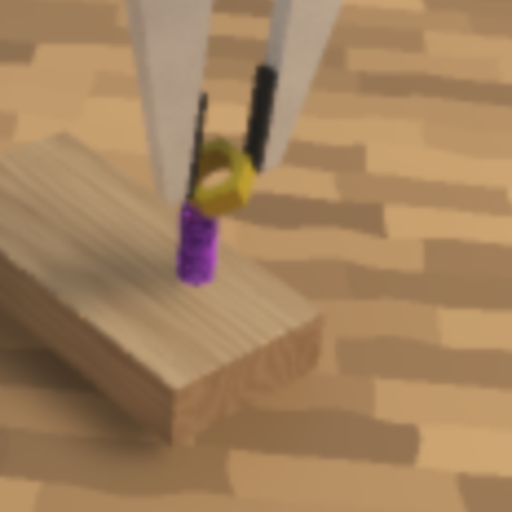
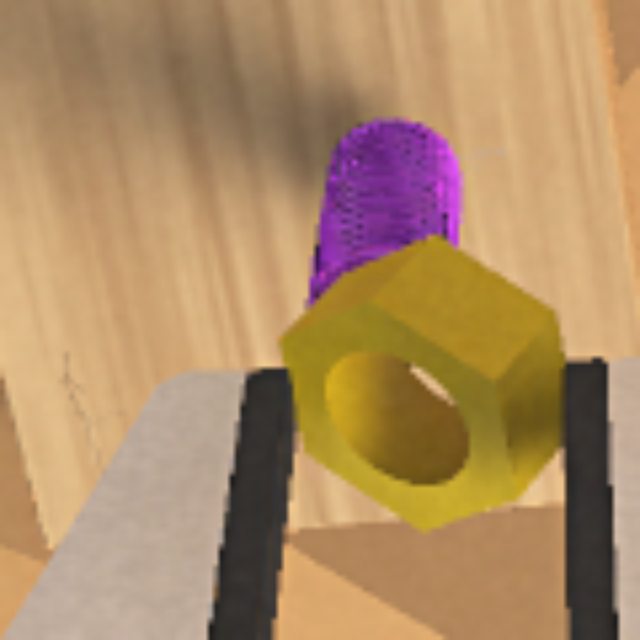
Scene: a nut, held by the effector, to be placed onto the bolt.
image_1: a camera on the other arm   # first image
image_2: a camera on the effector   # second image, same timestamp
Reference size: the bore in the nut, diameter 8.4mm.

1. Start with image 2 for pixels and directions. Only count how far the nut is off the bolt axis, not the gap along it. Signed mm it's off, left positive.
-4.4 mm

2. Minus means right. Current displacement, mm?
-4.4 mm

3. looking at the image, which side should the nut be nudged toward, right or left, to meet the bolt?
left

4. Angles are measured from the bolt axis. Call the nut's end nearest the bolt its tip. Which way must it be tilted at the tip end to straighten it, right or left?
left

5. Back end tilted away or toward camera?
away
